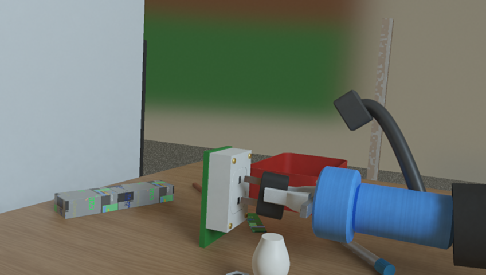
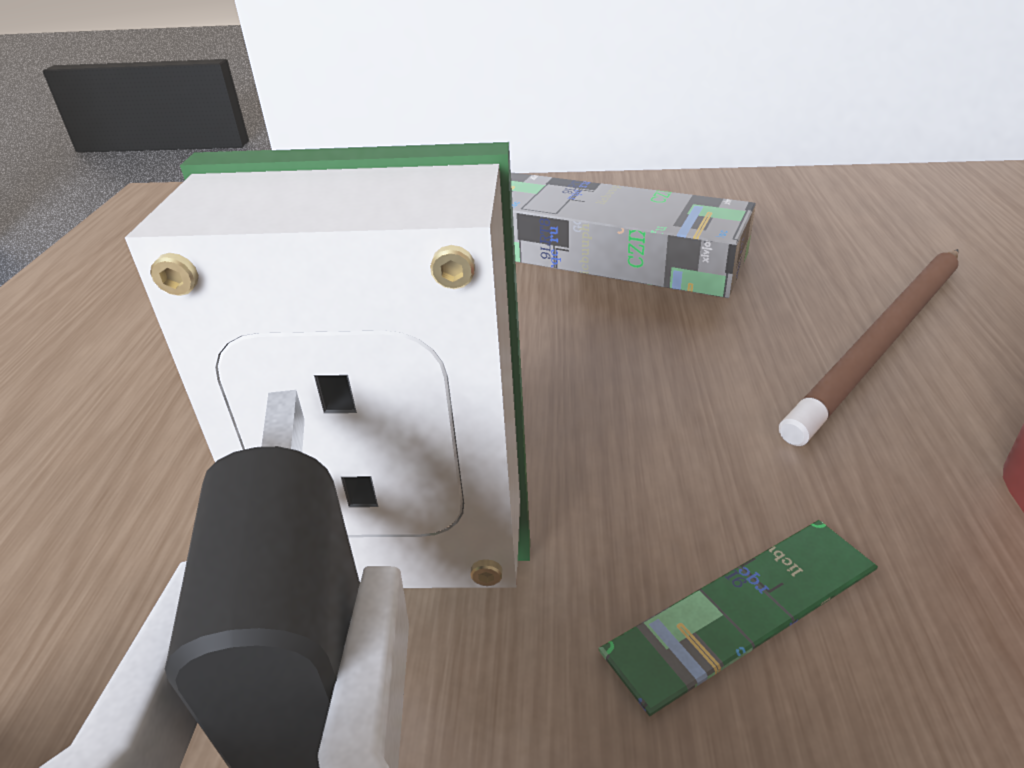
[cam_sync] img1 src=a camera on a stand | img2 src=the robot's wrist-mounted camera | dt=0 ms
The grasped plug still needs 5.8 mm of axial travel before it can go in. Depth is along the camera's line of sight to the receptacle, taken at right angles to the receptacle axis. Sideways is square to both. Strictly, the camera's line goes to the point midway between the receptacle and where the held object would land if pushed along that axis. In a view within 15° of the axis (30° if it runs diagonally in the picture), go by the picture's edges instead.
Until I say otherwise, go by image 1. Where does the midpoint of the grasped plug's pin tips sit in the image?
[242, 188]

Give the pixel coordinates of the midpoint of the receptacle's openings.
[239, 190]

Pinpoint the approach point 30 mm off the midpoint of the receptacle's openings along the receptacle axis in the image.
[266, 194]

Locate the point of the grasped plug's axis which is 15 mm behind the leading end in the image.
[256, 191]

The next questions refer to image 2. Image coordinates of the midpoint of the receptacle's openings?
[348, 445]

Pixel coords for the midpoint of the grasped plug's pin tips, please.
[301, 453]

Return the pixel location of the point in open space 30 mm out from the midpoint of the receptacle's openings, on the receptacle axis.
[300, 593]

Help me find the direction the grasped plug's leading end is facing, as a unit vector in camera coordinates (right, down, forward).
[-0.16, -0.66, 0.73]

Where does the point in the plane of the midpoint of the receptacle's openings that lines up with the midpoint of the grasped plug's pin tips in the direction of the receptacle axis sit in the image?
[311, 429]

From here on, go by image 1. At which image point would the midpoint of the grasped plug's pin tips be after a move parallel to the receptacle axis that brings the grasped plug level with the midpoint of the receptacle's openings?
[237, 187]

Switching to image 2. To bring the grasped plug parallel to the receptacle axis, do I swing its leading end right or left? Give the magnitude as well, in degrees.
12° right

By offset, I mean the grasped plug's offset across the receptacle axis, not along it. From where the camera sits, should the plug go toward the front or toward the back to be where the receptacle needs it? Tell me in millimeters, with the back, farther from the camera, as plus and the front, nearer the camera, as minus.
+0.9 mm

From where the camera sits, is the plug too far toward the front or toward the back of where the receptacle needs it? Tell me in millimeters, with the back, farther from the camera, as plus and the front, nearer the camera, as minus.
-0.9 mm

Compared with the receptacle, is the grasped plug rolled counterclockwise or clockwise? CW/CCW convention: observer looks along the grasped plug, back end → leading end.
clockwise

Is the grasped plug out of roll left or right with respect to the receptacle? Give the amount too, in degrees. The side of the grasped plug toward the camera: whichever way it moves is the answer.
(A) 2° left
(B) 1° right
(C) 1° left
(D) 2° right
D

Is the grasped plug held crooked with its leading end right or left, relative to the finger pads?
left

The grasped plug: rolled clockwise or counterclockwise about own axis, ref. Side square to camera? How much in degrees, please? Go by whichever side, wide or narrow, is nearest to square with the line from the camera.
14° counterclockwise

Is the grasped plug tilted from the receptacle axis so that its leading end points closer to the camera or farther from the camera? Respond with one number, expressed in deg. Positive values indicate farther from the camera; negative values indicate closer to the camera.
-1

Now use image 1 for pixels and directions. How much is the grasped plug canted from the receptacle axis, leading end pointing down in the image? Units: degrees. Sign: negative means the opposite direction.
-3
